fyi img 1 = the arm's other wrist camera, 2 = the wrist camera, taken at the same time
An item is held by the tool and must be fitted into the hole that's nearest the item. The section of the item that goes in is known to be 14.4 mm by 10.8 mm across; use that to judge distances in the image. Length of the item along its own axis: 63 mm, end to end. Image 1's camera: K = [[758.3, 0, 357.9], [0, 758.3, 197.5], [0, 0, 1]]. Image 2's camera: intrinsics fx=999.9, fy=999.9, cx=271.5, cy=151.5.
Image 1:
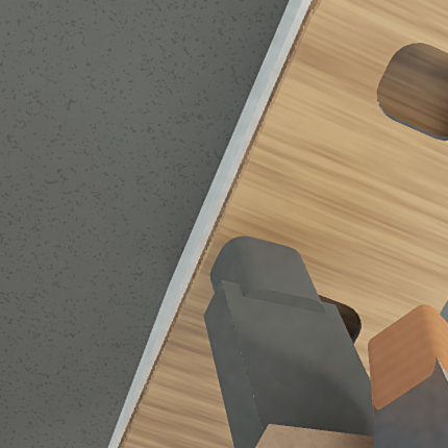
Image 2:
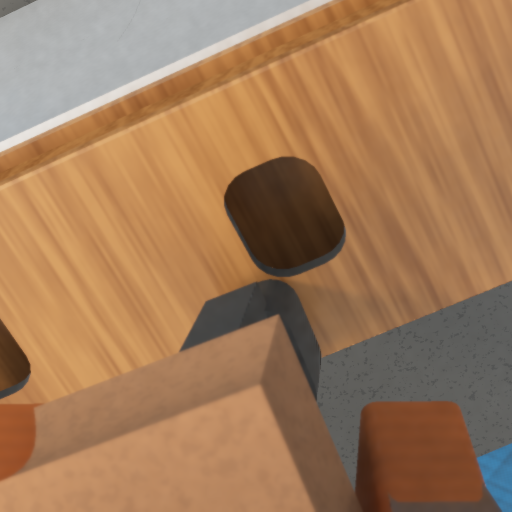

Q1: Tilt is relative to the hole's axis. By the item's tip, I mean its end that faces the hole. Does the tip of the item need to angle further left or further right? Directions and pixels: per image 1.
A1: Further right
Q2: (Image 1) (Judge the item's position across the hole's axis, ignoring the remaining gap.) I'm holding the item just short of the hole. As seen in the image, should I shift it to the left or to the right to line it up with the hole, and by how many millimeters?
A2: To the right, 10.3 mm
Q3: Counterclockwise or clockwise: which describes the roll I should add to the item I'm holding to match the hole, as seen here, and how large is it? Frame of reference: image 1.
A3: Counterclockwise, 1.6°.
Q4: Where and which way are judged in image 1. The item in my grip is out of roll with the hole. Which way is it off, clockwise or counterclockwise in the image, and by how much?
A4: Clockwise, by 1.6°.
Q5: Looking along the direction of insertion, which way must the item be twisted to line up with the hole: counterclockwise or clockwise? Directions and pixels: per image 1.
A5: counterclockwise
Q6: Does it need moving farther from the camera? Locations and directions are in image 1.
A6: Yes.
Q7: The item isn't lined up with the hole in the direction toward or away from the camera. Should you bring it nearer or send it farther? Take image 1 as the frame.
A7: Farther
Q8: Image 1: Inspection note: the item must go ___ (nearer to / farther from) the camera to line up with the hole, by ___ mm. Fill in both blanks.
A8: Farther from, 12.1 mm
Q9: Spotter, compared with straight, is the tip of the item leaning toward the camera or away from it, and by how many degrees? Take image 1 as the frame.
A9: Toward the camera, 5.9°
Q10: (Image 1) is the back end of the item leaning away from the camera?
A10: yes
